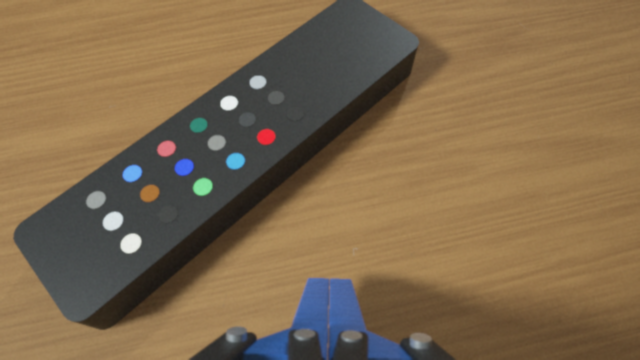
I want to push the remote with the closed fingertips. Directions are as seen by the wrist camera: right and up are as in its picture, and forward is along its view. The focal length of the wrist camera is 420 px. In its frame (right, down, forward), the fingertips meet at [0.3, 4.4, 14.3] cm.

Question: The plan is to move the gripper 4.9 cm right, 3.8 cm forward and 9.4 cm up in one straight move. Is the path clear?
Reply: Yes.

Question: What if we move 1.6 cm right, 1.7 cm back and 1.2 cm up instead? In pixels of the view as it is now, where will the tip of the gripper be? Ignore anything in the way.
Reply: [383, 288]

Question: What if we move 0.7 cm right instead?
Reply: [348, 309]
